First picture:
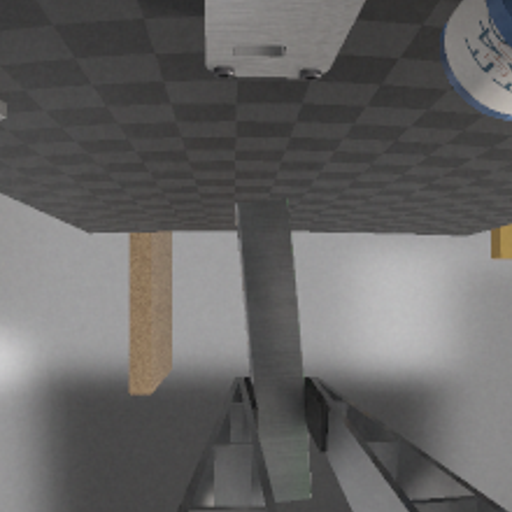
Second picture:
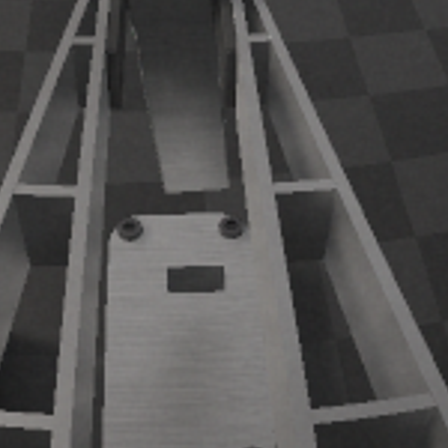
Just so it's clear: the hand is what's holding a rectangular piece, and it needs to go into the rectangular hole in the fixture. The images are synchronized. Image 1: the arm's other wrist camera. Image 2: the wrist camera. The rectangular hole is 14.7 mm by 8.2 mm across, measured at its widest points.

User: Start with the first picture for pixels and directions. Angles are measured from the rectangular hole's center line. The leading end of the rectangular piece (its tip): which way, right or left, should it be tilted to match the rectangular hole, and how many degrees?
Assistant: Right, 5°
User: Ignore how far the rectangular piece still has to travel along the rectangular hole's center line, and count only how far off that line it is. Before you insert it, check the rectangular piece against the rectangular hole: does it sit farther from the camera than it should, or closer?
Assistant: Farther
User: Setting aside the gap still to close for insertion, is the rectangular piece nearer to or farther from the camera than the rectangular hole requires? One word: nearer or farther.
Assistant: farther
